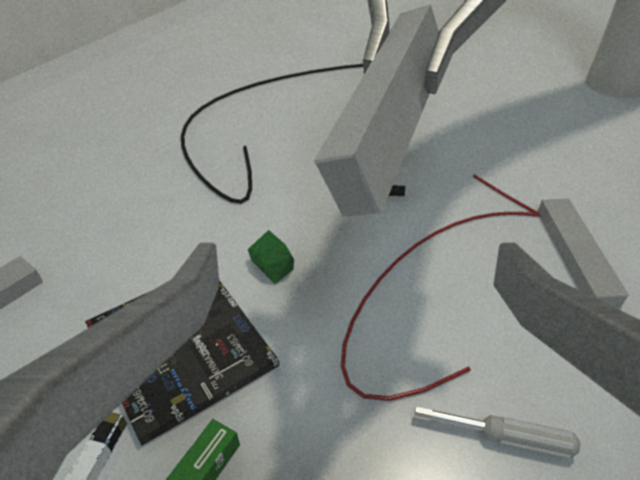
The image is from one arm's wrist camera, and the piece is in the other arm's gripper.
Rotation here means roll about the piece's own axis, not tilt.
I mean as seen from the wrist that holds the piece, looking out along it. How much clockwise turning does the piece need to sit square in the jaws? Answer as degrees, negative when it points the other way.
-25
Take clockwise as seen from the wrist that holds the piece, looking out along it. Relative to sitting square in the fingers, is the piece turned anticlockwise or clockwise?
clockwise
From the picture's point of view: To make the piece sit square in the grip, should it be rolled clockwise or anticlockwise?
clockwise
